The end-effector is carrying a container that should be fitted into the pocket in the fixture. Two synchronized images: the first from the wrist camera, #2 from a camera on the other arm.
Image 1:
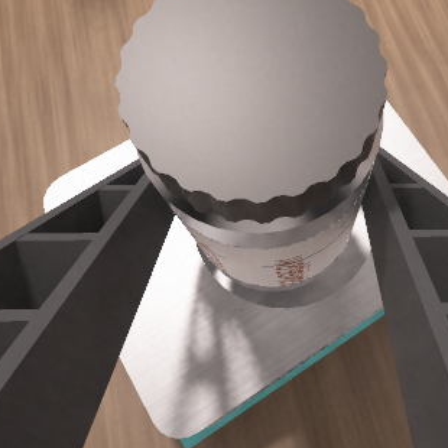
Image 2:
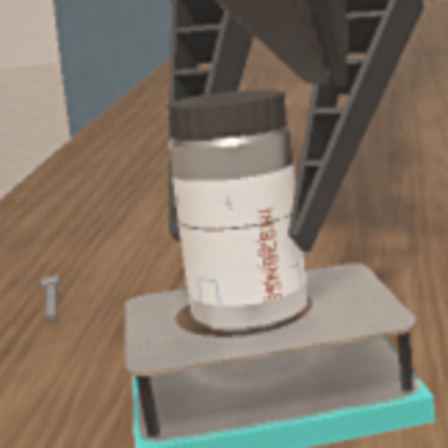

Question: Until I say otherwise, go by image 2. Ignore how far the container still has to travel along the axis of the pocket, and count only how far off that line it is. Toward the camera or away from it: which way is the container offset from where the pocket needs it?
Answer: Toward
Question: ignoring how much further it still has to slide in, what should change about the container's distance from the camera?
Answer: make it farther
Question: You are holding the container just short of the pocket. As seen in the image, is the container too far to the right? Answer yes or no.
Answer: Yes
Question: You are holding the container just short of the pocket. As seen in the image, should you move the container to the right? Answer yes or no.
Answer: No
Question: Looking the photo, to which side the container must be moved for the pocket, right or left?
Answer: Left
